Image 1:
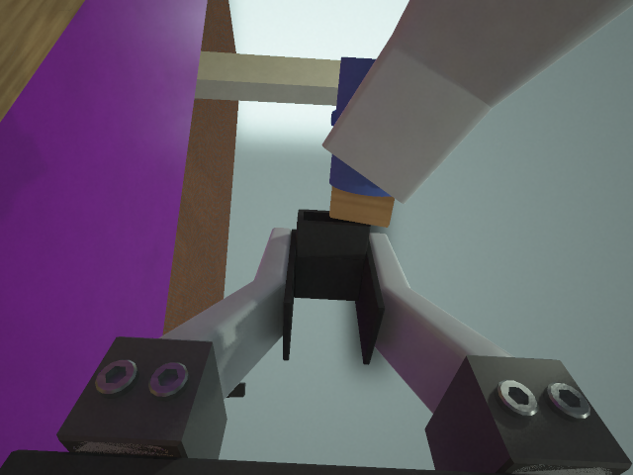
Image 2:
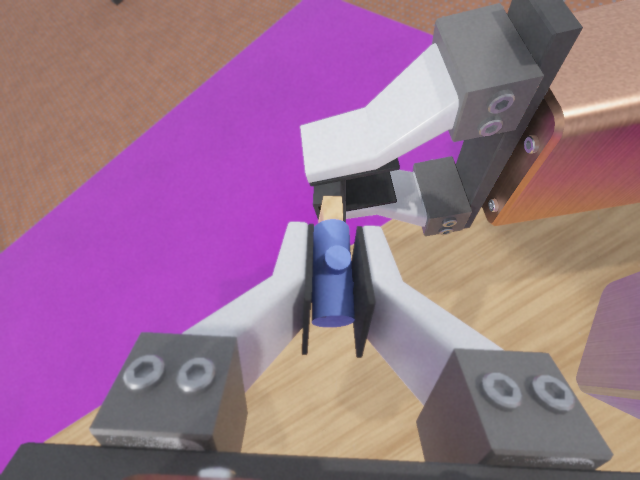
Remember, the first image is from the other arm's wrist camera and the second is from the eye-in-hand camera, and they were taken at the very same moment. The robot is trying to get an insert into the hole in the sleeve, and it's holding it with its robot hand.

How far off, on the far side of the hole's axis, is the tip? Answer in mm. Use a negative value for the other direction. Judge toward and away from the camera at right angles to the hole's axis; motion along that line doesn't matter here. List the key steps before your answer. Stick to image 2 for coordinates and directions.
Image 2: tip at (329, 208), hole at (330, 217)
Image 1: tip at (359, 218), hole at (333, 217)
Let g be the gap along the axis, d the offset away from image 2's camera, and s the offset to the right in image 2
s ≈ -0.4 mm
In image 2 it looks -2.9 mm out along the axis: 0.88 g + 0.47 d = -2.9
In image 1 it looks 7.1 mm across the axis (right is positive): -1.0 d - 0.06 s = 7.1
Solving: g = 0.5 mm, d = -7.1 mm
So: -7.1

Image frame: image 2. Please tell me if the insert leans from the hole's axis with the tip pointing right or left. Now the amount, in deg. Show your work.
Tip at (329, 208)
30 mm back along its center line: (332, 297)
If it were straight, that would be at (326, 297)
The difference has a component of 5.4 px right
At about 3.44 px/mm, that's 5.4 / 3.44 = 1.6 mm
Its tail end leans asin(1.6 / 30) = 3° that way, so its tip points left
So: Left, 3°

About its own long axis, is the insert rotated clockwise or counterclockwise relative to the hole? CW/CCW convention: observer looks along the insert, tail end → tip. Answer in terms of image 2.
Clockwise

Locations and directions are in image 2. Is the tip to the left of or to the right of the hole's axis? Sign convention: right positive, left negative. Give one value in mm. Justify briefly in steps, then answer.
Tip at (329, 208), hole at (330, 217)
Gap along the axis ≈ 0.5 mm
Pushed straight in, it lands at (329, 207)
Its miss has a component of 1.2 px left
Scale that way ≈ 2.94 px/mm
Offset = 1.2 / 2.94 = 0.4 mm
So: -0.4

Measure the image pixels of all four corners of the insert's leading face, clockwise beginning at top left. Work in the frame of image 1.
(334, 209), (388, 218), (387, 227), (330, 217)

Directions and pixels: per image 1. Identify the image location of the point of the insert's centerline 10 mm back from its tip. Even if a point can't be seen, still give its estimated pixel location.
(365, 182)

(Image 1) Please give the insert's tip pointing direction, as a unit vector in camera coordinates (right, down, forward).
[-0.06, 0.86, 0.50]

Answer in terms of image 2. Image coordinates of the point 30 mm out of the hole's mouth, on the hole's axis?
(327, 302)

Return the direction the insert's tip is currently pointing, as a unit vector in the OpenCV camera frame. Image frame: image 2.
[0.00, -0.91, 0.42]

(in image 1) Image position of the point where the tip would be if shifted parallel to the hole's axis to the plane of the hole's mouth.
(359, 219)
